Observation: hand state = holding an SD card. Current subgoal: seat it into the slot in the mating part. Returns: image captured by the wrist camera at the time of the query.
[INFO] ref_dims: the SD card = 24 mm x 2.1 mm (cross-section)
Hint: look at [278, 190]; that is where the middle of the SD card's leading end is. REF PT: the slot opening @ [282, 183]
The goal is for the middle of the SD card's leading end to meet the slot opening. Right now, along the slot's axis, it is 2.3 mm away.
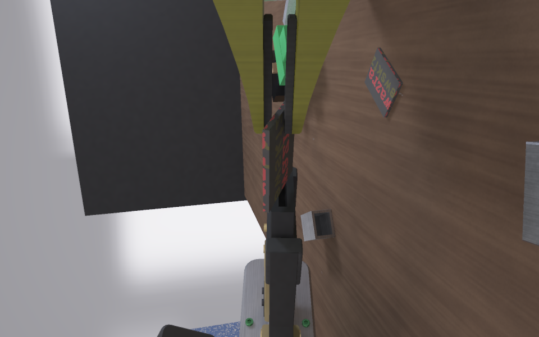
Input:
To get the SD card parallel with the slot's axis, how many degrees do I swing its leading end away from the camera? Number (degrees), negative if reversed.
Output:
0

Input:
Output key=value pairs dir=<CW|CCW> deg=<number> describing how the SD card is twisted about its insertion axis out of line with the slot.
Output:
dir=CW deg=21

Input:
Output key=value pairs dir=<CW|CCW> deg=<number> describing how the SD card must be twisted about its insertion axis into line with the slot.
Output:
dir=CCW deg=21

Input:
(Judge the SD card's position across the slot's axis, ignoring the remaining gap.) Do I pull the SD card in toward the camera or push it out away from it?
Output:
Push it out away from the camera, 6.5 mm.

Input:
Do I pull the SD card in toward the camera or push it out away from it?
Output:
Push it out away from the camera, 6.5 mm.

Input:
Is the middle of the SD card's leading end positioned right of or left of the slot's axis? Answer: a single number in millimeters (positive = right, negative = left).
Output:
-1.2

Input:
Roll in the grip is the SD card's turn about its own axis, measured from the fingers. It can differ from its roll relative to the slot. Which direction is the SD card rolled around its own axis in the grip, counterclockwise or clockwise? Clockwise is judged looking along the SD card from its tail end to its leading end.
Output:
Clockwise
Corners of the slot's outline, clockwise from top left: [278, 162], [285, 162], [287, 206], [278, 206]
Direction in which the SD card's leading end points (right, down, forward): [0.00, 0.78, 0.62]
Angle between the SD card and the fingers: 0 deg
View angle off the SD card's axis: 49 deg
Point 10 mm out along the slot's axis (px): [283, 161]
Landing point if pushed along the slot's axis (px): [278, 195]
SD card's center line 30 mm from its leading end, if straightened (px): [280, 115]
